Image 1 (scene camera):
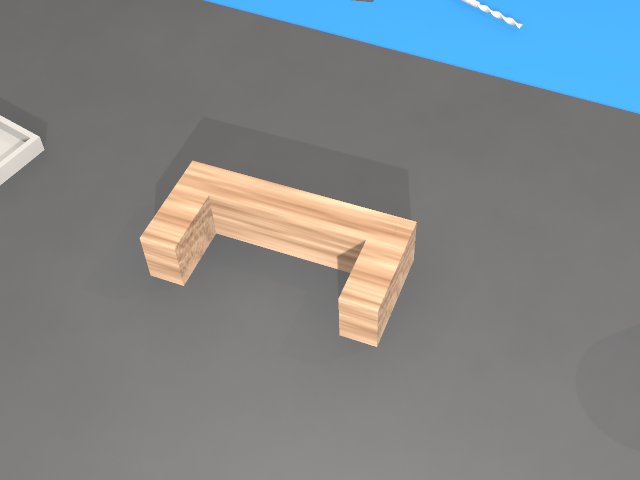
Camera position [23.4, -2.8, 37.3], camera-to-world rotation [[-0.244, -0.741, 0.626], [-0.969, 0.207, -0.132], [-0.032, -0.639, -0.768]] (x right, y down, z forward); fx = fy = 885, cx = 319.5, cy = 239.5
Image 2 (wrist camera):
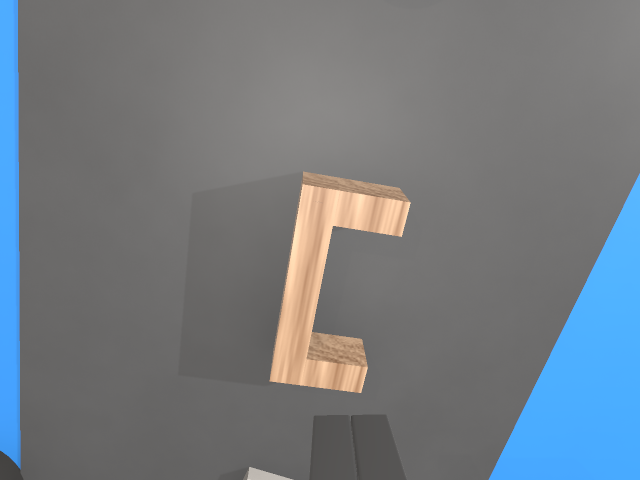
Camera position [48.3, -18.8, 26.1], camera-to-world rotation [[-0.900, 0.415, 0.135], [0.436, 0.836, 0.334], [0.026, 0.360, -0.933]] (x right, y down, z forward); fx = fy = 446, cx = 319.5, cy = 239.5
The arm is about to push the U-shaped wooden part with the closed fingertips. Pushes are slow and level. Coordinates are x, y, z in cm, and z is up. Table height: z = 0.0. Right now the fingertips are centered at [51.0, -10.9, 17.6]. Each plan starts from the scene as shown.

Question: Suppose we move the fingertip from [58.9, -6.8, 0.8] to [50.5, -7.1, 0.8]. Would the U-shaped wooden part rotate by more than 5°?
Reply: Yes

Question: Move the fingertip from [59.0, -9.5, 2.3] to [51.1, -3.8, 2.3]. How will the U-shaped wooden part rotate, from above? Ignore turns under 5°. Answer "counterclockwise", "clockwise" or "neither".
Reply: counterclockwise

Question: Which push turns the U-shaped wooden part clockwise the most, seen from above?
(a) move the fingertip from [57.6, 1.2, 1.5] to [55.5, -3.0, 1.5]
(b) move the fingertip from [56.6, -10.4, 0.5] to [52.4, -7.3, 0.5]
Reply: (b)

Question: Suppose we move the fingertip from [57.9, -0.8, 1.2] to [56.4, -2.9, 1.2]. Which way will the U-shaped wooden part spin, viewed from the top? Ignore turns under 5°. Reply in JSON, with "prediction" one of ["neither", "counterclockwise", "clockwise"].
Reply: {"prediction": "neither"}
